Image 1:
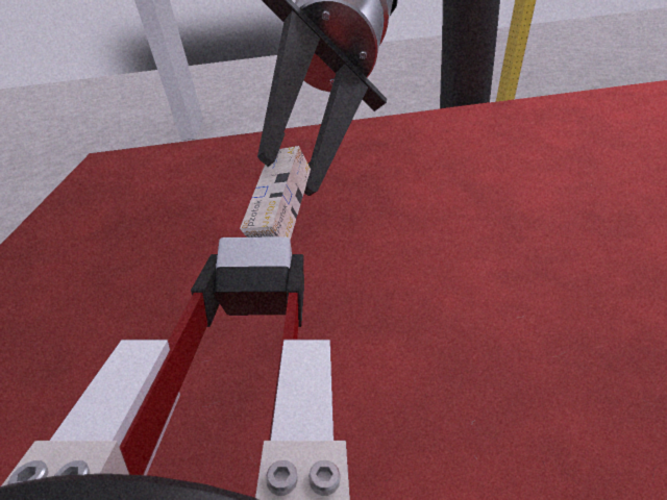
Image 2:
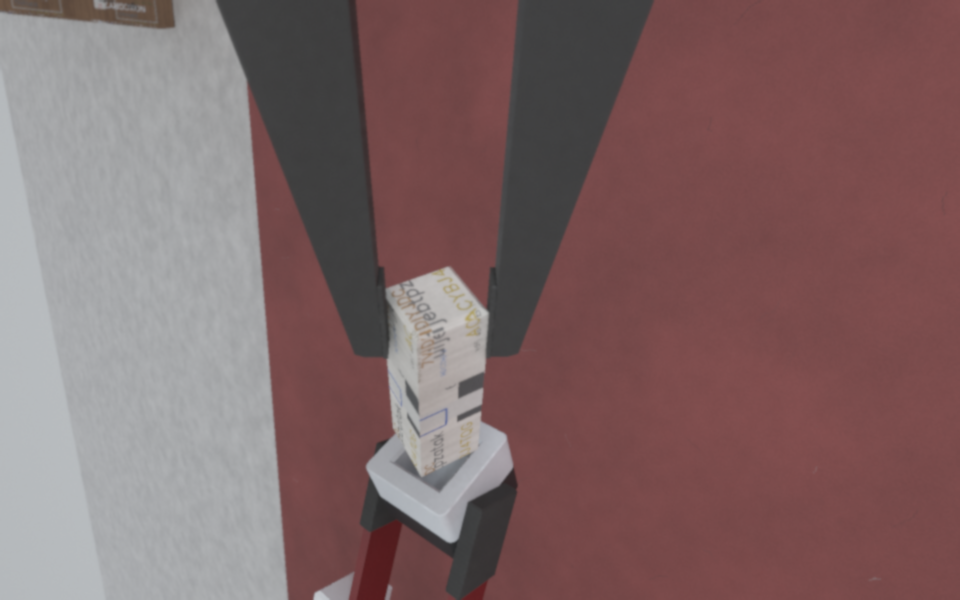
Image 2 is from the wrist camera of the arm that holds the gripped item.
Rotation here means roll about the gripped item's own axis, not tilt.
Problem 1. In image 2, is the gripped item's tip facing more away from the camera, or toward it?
Away

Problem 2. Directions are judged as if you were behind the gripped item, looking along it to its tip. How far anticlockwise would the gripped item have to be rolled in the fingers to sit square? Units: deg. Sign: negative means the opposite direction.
-28

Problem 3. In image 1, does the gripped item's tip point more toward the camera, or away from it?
Toward

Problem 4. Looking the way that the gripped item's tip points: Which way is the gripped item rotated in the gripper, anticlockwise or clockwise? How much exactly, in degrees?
Anticlockwise, 28°

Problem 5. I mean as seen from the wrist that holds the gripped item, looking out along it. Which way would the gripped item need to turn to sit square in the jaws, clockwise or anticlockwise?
Clockwise
